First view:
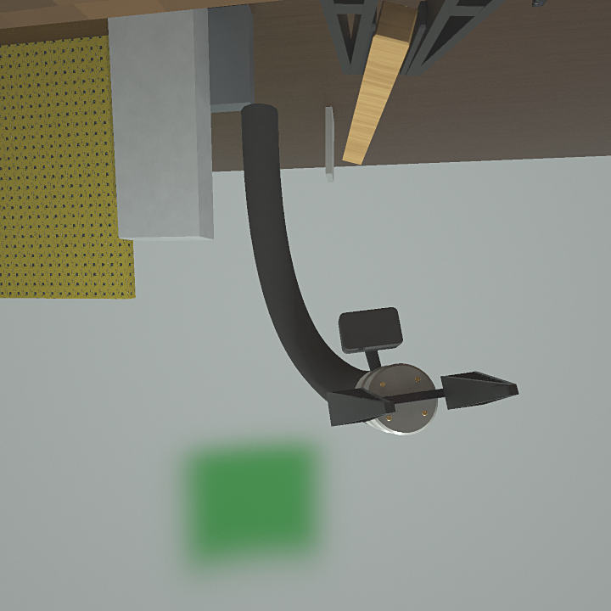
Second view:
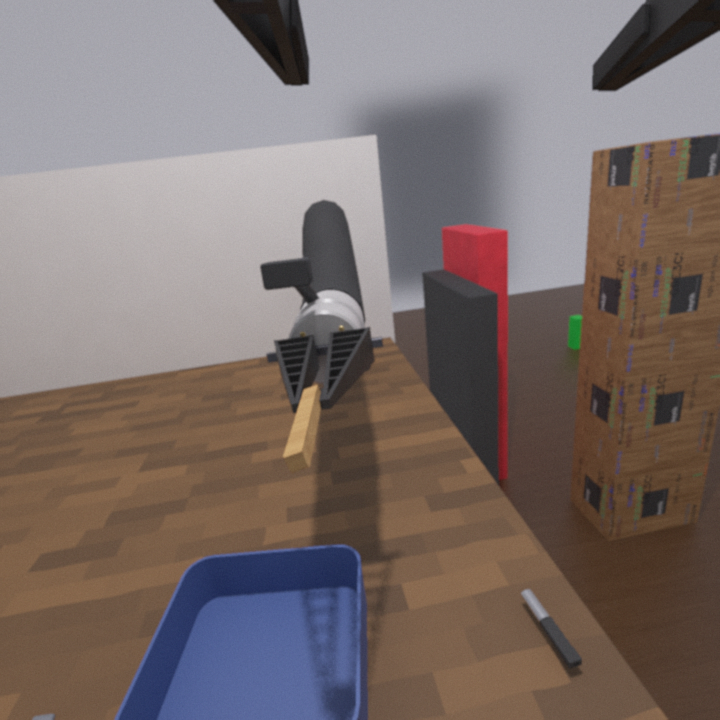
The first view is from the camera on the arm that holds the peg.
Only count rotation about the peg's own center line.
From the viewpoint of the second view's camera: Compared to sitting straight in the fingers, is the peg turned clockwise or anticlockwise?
Anticlockwise

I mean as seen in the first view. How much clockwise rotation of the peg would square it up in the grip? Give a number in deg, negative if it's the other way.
-12.9
